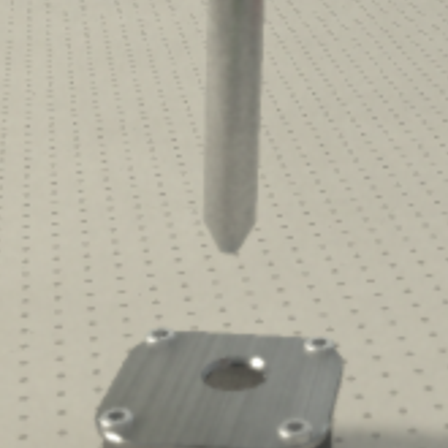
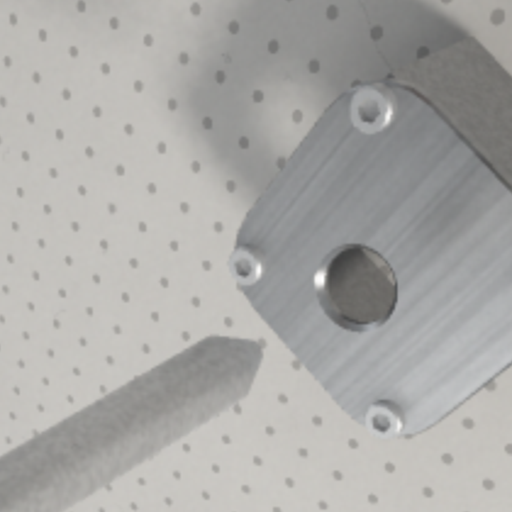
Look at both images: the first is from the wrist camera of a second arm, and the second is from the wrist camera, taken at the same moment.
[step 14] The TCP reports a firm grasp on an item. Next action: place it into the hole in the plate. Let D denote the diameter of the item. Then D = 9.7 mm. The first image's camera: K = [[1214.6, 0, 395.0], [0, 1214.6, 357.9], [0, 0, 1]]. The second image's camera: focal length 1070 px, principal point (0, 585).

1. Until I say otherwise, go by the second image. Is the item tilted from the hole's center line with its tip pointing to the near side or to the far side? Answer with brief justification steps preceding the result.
If it were straight, the item would be seen about 41° from end-on
It's seen about 50° from end-on
Its back end leans 50 - 41 = 9° to the far side, so its tip points to the near side
Answer: near side
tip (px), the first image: (228, 250)
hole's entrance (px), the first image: (235, 373)
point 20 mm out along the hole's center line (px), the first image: (230, 280)
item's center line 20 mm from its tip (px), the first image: (232, 142)
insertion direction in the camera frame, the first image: [-0.02, 0.87, 0.50]
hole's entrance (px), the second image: (355, 288)
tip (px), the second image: (253, 351)
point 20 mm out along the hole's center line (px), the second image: (278, 336)
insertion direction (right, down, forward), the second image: [0.70, -0.48, 0.53]
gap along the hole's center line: 26.2 mm
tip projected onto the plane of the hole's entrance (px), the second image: (355, 287)
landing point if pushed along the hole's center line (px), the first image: (235, 373)
